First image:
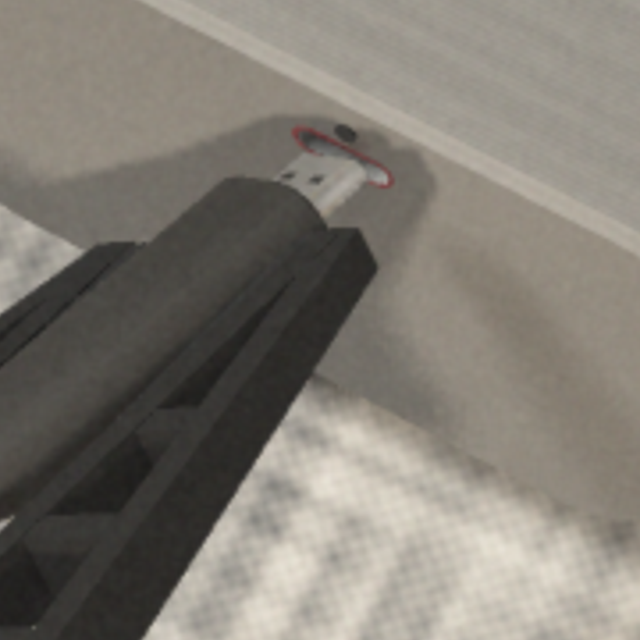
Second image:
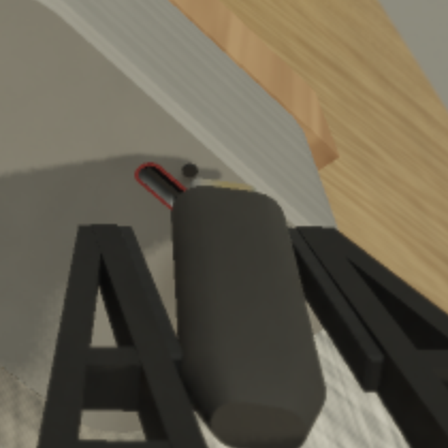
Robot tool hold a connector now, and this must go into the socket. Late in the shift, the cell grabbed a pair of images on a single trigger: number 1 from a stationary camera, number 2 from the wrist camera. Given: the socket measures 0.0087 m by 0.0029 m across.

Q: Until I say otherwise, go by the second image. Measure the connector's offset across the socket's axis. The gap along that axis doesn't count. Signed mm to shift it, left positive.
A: 7.1 mm

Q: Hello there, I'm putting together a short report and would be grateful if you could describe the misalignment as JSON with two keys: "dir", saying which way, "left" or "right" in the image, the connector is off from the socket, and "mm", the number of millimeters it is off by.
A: {"dir": "right", "mm": 7.1}

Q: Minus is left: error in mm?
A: 7.1 mm

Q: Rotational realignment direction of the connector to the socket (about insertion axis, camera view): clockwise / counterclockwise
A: clockwise

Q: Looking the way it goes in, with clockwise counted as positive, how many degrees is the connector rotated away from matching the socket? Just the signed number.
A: -42

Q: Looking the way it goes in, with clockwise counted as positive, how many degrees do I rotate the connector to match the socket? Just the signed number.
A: +42

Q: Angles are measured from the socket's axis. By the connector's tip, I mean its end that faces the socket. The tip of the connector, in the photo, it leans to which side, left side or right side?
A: right

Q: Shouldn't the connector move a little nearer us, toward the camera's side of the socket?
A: No

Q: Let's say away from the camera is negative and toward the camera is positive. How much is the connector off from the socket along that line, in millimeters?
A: +2.5 mm

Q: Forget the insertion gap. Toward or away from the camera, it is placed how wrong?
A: Too much toward the camera

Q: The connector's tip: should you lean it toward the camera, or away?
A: toward

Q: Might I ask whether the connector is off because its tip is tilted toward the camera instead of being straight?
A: No
